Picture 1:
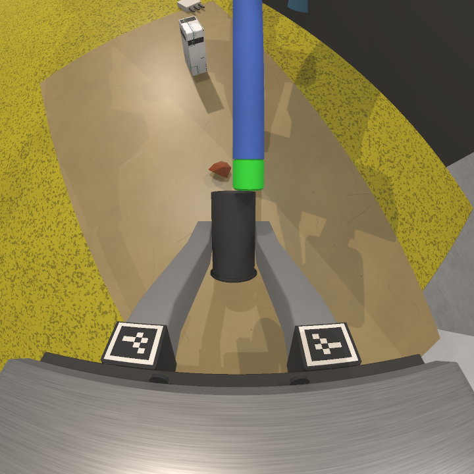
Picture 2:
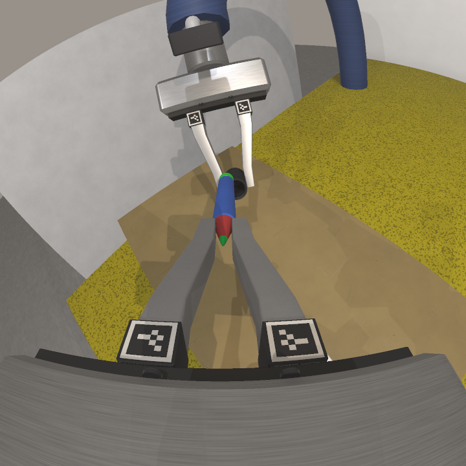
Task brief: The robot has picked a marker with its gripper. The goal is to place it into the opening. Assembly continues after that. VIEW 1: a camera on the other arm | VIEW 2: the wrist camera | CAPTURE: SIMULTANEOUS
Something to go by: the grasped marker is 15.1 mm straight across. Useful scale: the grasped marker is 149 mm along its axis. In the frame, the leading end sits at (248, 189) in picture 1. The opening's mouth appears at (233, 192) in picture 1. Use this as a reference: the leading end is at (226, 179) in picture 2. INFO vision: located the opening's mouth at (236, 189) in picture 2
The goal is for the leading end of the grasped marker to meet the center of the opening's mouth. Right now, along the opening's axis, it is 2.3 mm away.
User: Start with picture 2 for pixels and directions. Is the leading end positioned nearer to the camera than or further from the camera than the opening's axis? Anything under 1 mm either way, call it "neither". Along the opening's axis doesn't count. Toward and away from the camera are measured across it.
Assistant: nearer
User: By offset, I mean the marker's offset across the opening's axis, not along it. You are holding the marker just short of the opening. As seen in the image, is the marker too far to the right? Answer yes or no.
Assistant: No
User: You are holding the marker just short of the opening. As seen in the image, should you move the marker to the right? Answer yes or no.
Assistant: Yes
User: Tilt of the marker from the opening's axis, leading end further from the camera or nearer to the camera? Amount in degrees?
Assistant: further, 2°
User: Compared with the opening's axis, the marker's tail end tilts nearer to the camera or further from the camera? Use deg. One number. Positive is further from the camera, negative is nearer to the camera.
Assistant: -2
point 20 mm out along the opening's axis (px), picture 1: (233, 154)
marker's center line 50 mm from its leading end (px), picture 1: (248, 88)
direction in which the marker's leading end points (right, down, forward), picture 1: [0.00, 0.96, 0.28]
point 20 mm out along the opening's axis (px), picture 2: (236, 195)
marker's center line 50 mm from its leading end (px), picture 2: (225, 192)
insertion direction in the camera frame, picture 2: [-0.02, -0.45, 0.89]
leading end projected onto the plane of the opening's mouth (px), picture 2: (226, 179)
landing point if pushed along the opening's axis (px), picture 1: (248, 194)
